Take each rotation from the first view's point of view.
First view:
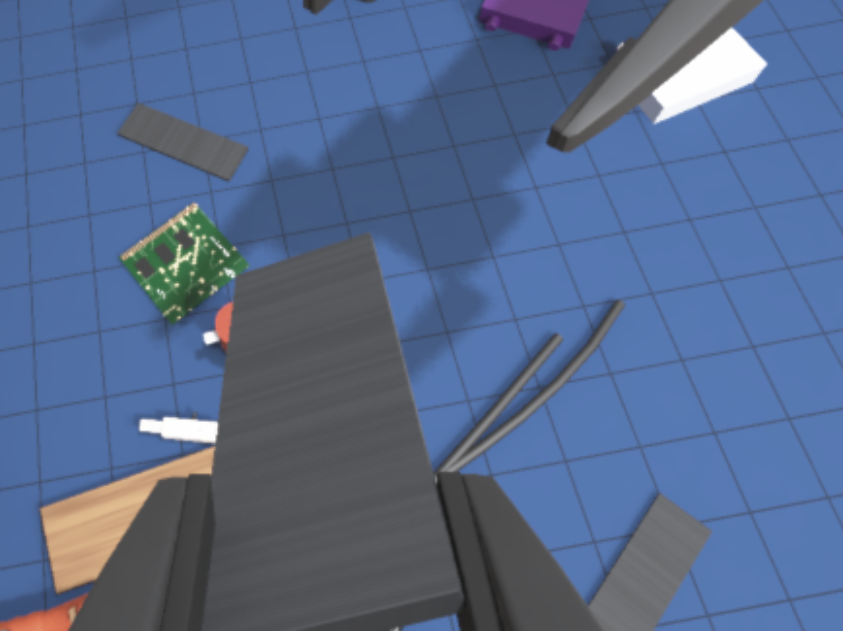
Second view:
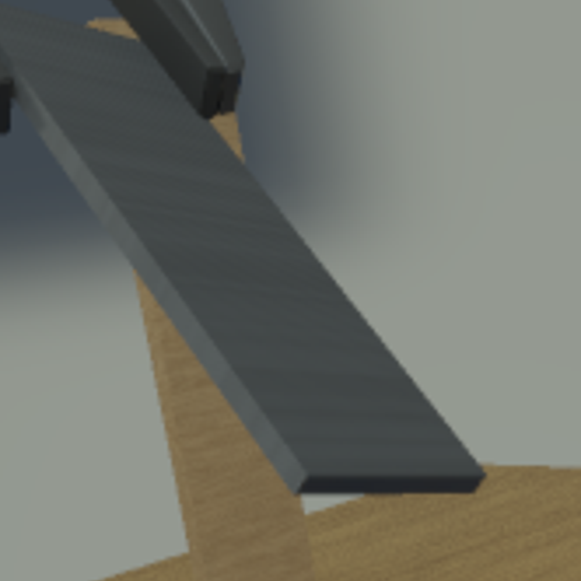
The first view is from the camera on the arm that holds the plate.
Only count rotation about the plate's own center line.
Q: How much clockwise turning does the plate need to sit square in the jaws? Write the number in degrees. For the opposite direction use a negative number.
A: 17

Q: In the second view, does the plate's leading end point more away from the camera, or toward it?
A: toward

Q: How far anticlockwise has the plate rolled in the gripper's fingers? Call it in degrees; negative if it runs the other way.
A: 17
